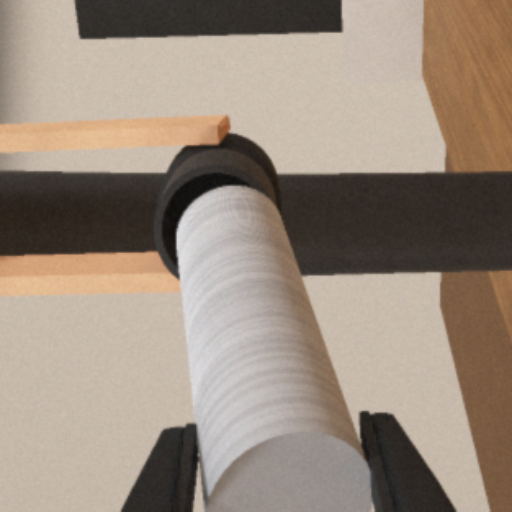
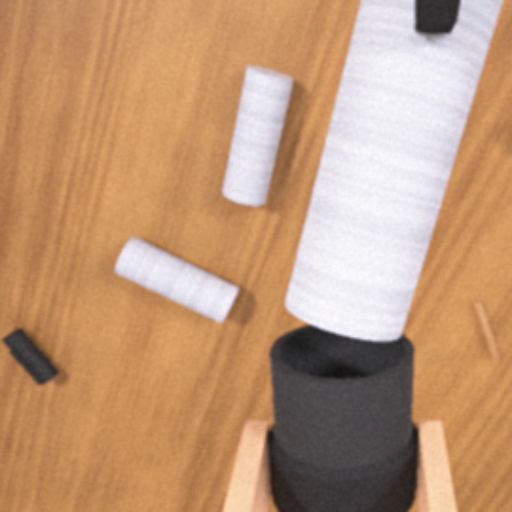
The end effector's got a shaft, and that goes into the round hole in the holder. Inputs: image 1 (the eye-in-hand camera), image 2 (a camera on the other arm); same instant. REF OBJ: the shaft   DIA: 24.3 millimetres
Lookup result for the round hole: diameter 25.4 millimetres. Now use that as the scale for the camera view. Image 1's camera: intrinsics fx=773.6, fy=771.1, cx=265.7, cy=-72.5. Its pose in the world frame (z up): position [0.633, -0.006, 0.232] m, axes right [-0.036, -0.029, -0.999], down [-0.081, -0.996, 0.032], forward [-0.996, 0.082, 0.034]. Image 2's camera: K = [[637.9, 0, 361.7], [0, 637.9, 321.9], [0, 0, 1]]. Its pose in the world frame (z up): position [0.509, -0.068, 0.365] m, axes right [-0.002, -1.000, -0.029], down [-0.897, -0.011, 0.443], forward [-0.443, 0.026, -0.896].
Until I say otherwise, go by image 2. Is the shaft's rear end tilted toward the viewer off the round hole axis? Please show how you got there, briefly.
If it were straight, the shaft would be seen about 67° from end-on
It's seen about 76° from end-on
Its rear end leans 76 - 67 = 9° away from the viewer, so its tip points toward the viewer
Answer: no
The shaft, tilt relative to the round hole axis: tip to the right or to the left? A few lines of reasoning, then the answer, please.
Tip at [343, 317]
50 mm back along its center line: [414, 63]
If it were straight, that would be at [340, 49]
The difference has a component of 76.2 px to the right
At about 5.62 px/mm, that's 76.2 / 5.62 = 13.6 mm
Its rear end leans asin(13.6 / 50) = 16° that way, so its tip points to the left
Answer: left
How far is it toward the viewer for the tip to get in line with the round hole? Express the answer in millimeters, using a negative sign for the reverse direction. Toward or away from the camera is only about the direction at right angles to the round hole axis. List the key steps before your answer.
Image 2: tip at [343, 317], round hole at [342, 348]
Image 1: tip at [230, 235], round hole at [215, 228]
Let g be the gap along the axis, d the offset away from image 2's camera, and s the offset to the right in image 2
s ≈ 0.3 mm
In image 2 it looks 6.3 mm out along the axis: 0.9 g + 0.43 d = 6.3
In image 1 it looks 3.4 mm across the axis (right is positive): 0.97 d + 0.25 s = 3.4
Solving: g = 5.4 mm, d = 3.4 mm
Answer: +3.4
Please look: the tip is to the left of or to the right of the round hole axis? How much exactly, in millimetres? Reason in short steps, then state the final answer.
Tip at [343, 317], round hole at [342, 348]
Gap along the axis ≈ 5.3 mm
Pushed straight in, it lands at [343, 341]
Its miss has a component of 1.5 px to the right
Scale that way ≈ 4.91 px/mm
Offset = 1.5 / 4.91 = 0.3 mm
Answer: right, 0.3 mm
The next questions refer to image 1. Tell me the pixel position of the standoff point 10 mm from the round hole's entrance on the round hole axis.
[213, 241]
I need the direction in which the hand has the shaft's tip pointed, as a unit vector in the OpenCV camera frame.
[-0.17, -0.18, 0.97]
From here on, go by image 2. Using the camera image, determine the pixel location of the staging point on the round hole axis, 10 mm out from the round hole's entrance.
[341, 302]
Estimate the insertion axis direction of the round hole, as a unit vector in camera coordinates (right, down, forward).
[0.00, 0.92, 0.40]
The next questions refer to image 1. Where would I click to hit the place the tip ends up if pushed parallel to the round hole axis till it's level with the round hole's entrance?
[230, 228]
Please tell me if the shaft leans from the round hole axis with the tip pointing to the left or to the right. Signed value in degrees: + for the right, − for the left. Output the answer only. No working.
-11
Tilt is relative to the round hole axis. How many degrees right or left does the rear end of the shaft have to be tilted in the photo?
11° left.
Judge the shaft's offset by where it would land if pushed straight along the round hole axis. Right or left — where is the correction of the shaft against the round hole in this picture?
Left
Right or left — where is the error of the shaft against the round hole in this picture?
Right
